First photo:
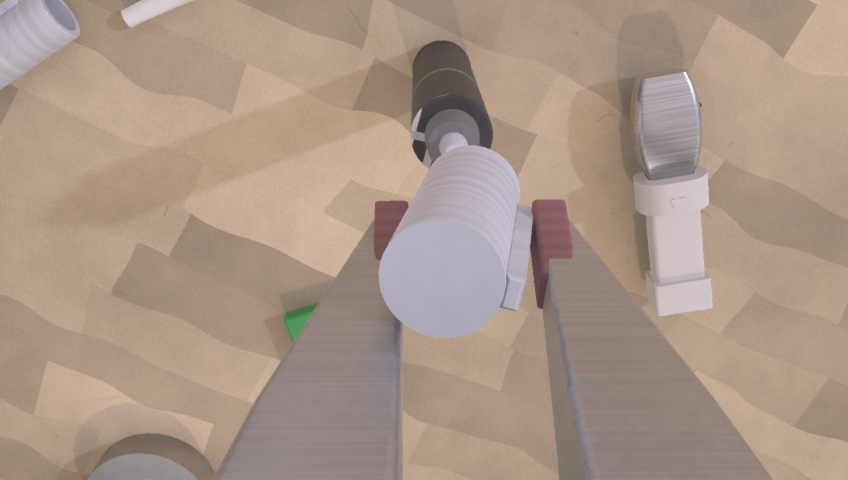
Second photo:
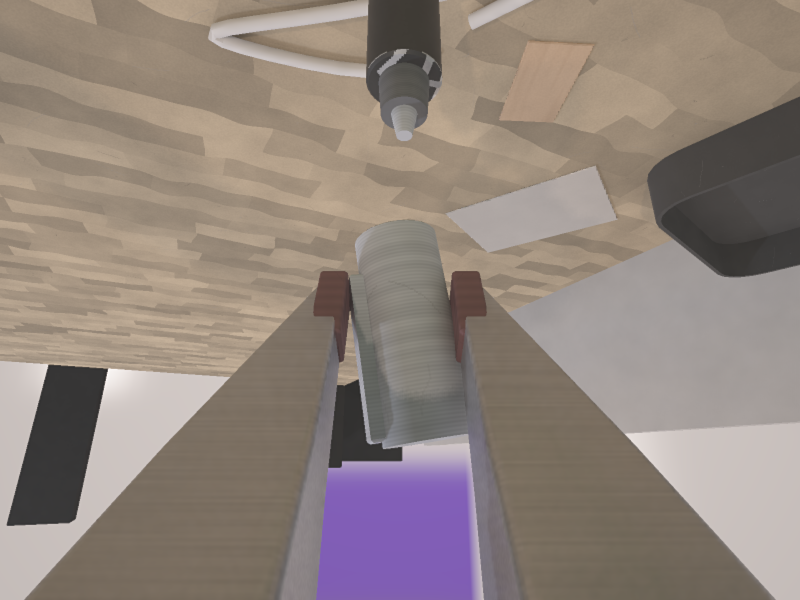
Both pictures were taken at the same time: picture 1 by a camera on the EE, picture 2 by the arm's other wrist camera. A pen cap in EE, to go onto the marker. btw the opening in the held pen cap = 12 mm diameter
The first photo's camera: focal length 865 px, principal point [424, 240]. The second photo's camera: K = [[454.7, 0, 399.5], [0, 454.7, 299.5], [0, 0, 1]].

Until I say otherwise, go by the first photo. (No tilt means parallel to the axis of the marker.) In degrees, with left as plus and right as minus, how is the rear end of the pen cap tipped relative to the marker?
+9°

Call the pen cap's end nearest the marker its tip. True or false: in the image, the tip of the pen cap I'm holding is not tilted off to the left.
True
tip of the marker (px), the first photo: [454, 153]
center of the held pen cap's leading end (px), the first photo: [471, 191]
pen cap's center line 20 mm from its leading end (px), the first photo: [457, 232]
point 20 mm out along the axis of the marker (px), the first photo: [459, 183]
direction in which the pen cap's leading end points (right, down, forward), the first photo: [0.15, -0.34, 0.93]
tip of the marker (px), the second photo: [404, 135]
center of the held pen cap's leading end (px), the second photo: [395, 239]
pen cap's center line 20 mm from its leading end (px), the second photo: [412, 337]
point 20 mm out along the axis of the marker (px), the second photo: [404, 218]
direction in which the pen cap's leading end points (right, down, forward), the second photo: [-0.16, -0.93, 0.33]
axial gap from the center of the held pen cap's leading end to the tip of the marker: 24.9 mm
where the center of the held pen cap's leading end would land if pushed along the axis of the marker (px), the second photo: [395, 135]
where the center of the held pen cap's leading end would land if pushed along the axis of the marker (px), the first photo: [464, 153]

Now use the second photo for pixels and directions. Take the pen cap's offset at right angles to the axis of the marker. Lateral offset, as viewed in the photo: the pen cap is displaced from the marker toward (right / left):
Left

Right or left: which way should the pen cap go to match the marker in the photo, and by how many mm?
Right, 1.8 mm
